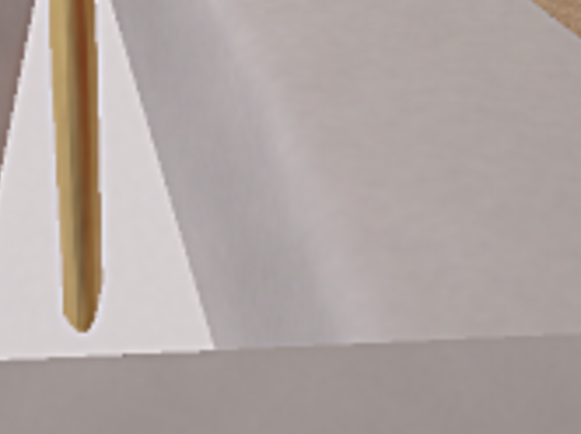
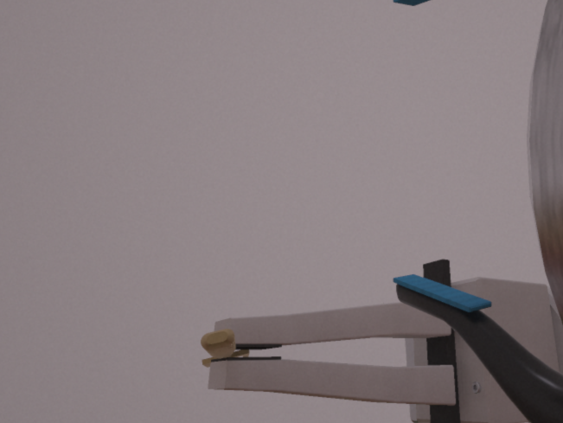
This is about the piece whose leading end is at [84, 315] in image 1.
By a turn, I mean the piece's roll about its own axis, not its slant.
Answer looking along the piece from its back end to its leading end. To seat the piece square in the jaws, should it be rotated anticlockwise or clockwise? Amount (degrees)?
12° anticlockwise
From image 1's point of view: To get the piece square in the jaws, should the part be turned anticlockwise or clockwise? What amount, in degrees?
12° anticlockwise
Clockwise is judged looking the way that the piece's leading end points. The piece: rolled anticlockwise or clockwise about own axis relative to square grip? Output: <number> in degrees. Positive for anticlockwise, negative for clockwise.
-12
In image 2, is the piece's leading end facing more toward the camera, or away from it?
toward
